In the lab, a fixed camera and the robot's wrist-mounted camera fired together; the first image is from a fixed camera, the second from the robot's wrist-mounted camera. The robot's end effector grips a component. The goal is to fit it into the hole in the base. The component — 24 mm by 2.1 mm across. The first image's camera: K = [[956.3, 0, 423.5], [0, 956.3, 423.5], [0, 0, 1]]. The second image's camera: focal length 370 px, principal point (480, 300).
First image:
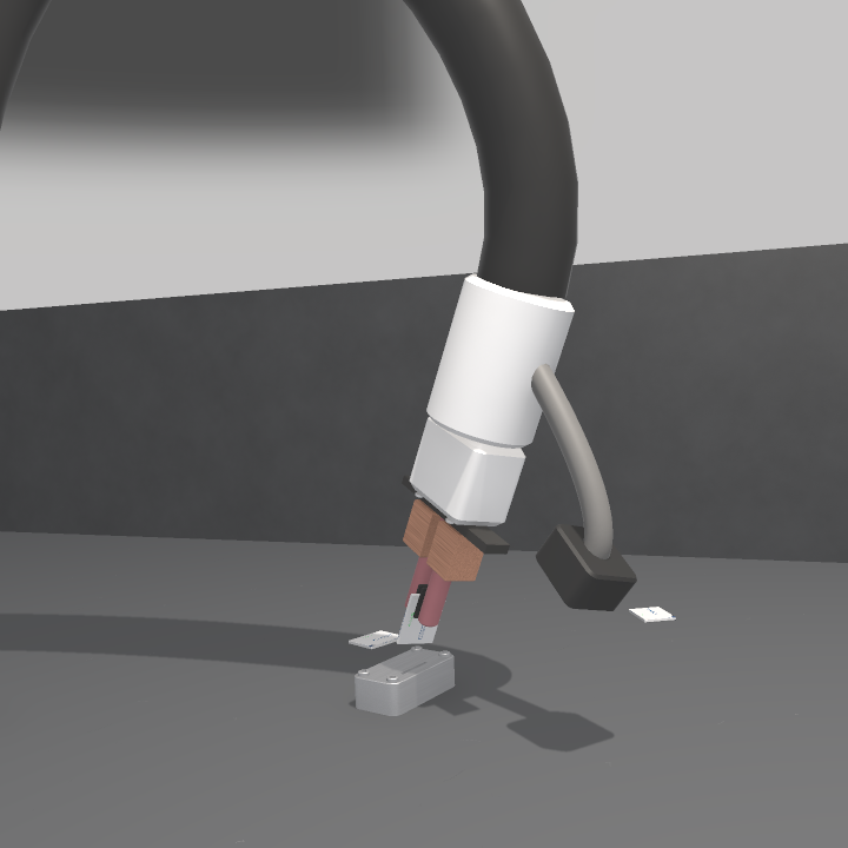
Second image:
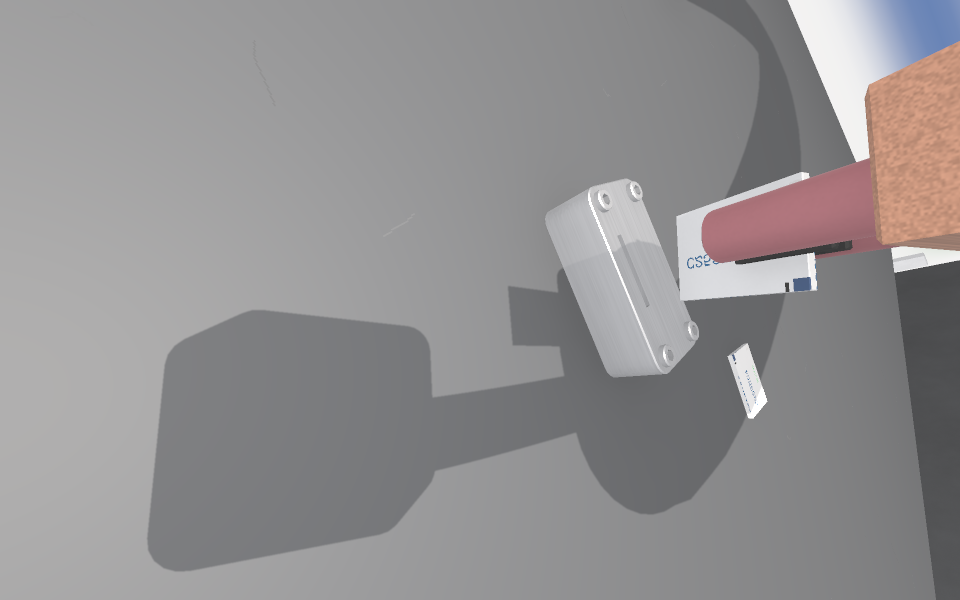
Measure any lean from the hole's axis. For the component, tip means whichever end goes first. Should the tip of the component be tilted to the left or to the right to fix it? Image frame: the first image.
The tip should be tilted to the right.

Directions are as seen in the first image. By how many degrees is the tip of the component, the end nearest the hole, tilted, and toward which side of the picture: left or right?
18° to the left

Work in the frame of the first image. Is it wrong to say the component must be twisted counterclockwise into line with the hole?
No

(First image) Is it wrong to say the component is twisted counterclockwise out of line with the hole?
Yes

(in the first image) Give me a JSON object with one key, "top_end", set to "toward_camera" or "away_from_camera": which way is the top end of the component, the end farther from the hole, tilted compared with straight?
{"top_end": "toward_camera"}

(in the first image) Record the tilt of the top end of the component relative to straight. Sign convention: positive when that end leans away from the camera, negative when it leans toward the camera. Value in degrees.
-12°

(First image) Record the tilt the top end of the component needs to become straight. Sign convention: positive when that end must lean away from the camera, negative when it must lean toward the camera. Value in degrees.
12°

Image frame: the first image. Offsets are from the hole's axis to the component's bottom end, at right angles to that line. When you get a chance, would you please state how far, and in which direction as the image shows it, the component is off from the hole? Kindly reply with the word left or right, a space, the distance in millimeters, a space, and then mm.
right 1 mm

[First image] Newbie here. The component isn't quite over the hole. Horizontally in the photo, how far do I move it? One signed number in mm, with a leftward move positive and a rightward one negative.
+1 mm

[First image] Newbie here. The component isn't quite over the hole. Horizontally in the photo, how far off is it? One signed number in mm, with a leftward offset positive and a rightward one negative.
-1 mm
